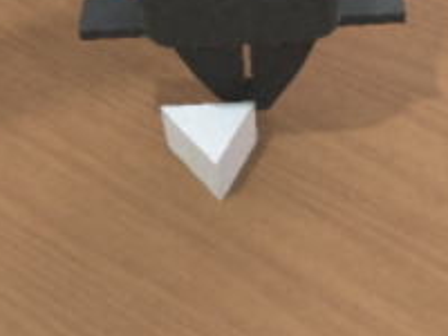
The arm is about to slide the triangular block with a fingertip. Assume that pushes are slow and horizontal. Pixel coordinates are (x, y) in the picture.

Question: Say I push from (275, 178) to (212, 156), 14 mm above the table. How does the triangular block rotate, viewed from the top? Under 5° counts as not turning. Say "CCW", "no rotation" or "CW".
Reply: CW
